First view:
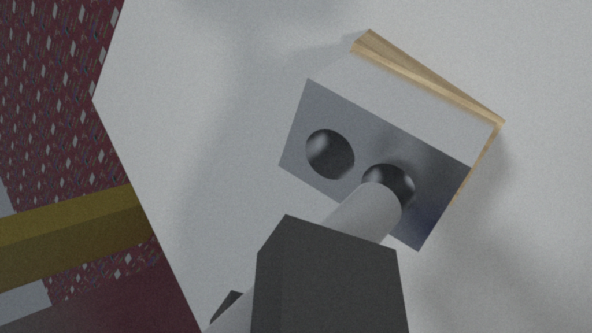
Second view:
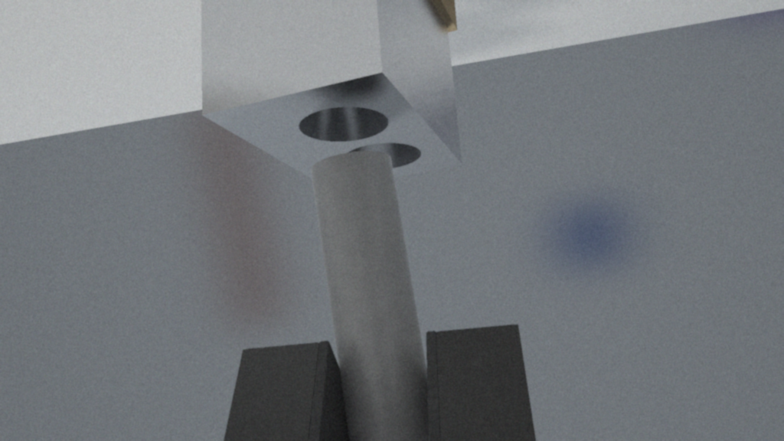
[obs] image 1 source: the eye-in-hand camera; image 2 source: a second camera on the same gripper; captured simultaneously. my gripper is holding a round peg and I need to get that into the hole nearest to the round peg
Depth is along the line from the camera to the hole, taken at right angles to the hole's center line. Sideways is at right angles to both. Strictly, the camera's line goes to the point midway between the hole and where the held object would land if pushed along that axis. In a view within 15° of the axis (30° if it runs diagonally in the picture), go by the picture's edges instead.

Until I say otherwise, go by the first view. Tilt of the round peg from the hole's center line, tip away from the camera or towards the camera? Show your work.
If it were straight, the round peg would be seen about 37° from end-on
It's seen about 41° from end-on
Its tail end leans 41 - 37 = 4° away from the camera, so its tip points towards the camera
=> towards

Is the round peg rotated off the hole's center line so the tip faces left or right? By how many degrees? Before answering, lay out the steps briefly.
Tip at (377, 205)
10 mm back along its center line: (358, 225)
If it were straight, that would be at (361, 224)
The difference has a component of 2.5 px left
At about 4.17 px/mm, that's 2.5 / 4.17 = 0.6 mm
Its tail end leans asin(0.6 / 10) = 3° that way, so its tip points right
=> right, 3 degrees

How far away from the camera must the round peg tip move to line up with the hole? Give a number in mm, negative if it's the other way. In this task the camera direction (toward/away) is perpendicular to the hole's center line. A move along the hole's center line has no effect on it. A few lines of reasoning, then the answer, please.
The first view: tip at (377, 205), hole at (387, 189)
The second view: tip at (351, 164), hole at (343, 125)
Let g be the gap along the axis, d the offset away from the first view's camera, and s the offset to the right in the first view
s ≈ 0.5 mm
In the first view it looks 4.9 mm out along the axis: 0.57 g + 0.82 d = 4.9
In the second view it looks 6.6 mm out along the axis: 0.92 g - 0.09 d - 0.37 s = 6.6
Solving: g = 7.5 mm, d = 0.8 mm
=> -0.8

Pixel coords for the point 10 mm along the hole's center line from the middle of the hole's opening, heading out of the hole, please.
(373, 207)

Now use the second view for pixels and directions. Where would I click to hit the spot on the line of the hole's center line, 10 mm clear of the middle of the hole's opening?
(347, 181)

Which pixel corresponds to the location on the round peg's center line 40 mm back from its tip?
(389, 408)

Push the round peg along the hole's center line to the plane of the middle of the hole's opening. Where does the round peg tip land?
(348, 123)

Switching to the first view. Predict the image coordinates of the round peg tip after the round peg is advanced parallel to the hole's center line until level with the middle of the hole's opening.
(387, 192)

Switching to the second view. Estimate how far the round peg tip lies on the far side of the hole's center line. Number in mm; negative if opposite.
-0.7

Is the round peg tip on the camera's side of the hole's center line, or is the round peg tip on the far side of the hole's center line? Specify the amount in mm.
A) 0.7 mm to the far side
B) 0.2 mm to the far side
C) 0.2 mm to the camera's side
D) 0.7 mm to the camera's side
D

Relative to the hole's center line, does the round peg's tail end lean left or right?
right
